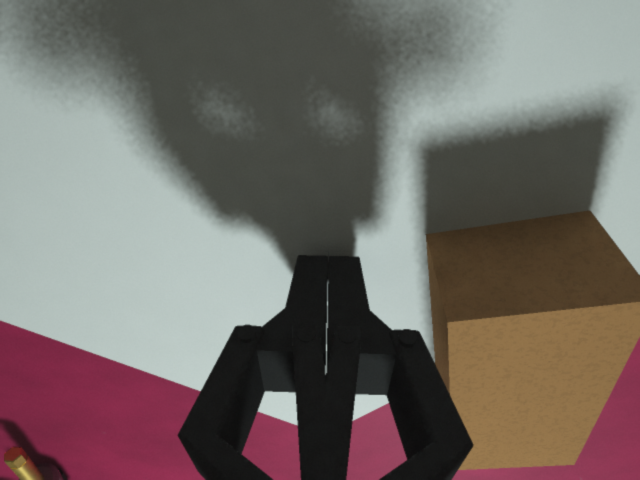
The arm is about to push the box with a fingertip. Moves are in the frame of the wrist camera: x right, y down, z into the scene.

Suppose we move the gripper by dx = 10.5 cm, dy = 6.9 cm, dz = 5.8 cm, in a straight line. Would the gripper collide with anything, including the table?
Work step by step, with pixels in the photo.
Path of the gripper's tip: [328, 278] to [546, 412]
Height above the table: 0.4 cm to 0.4 cm
After 1.2 cm, a finger hits the box at [449, 351].
Answer: Yes
